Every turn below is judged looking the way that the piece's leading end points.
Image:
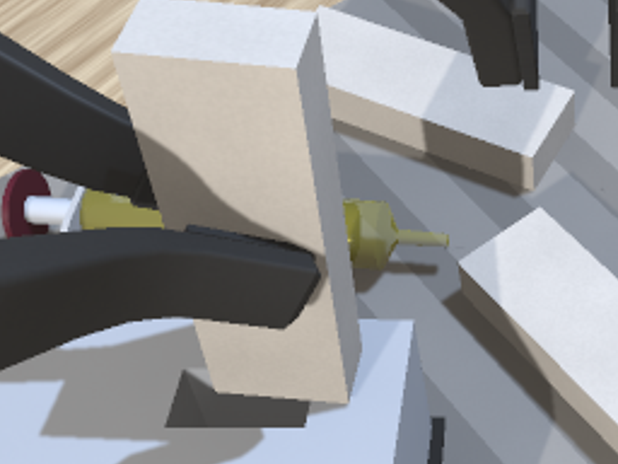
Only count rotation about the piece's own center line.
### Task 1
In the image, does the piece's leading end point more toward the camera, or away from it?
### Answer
Away
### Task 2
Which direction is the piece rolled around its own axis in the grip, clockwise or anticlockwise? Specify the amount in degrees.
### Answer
29° clockwise
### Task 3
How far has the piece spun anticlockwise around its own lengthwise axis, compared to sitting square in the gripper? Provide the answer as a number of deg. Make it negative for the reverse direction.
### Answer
-29
